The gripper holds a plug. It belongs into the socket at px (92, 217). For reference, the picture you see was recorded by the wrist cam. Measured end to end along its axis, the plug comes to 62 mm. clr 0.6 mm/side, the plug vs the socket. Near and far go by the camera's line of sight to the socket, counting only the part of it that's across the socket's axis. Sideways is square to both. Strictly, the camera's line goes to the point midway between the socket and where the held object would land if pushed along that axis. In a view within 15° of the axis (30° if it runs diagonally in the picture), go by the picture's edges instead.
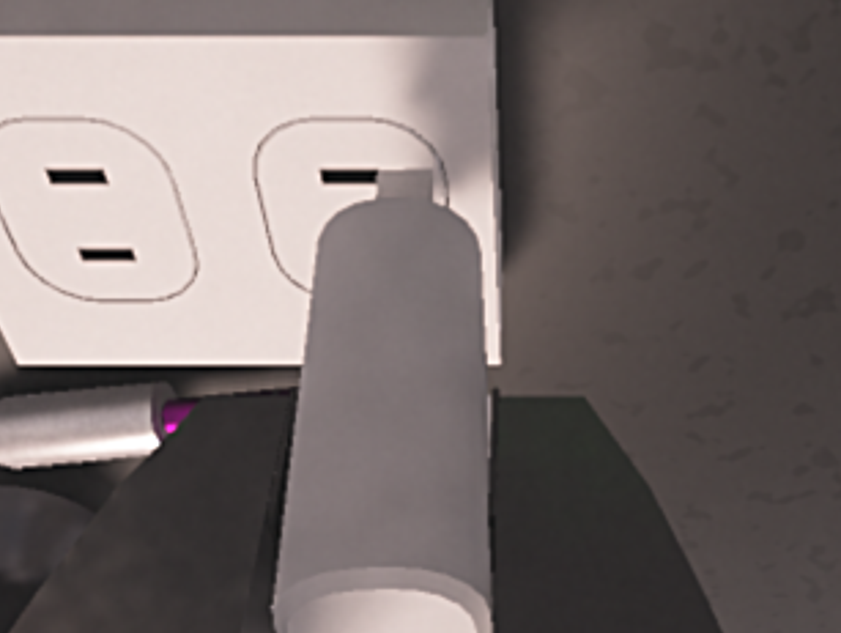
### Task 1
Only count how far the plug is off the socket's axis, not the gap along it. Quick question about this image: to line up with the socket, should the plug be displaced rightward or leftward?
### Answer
It should be displaced leftward.
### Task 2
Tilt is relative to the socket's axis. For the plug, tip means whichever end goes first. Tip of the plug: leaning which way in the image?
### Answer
Left
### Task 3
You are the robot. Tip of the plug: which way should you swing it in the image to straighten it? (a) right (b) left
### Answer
a
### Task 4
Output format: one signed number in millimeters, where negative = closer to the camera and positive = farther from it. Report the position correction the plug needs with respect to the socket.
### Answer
21
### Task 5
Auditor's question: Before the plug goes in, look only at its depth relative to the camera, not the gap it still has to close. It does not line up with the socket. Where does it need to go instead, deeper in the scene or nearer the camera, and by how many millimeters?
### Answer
Deeper in the scene, 21 mm
